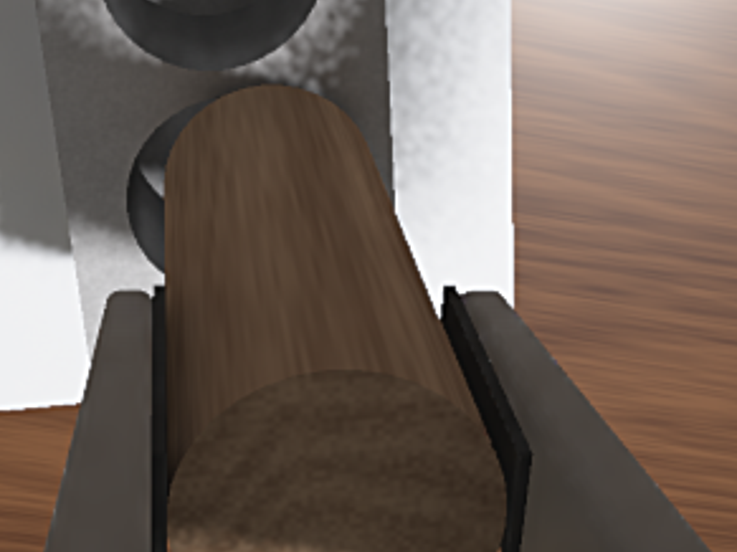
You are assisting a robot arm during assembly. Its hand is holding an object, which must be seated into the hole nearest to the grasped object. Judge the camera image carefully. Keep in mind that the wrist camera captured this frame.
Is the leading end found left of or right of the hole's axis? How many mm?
Right, 4 mm
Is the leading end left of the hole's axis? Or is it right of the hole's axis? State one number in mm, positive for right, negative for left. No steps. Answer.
+4
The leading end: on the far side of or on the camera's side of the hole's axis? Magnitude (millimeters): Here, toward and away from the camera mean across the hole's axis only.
Camera's side, 2 mm
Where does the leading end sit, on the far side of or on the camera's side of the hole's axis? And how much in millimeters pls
Camera's side, 2 mm
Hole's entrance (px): (234, 200)
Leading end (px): (269, 186)
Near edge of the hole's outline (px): (217, 97)
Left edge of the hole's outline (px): (128, 217)
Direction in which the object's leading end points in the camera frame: [0.00, -0.41, 0.91]
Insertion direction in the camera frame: [0.00, -0.41, 0.91]
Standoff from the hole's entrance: 2 mm
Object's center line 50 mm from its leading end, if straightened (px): (308, 387)
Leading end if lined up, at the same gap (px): (235, 206)
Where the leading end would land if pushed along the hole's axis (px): (268, 180)
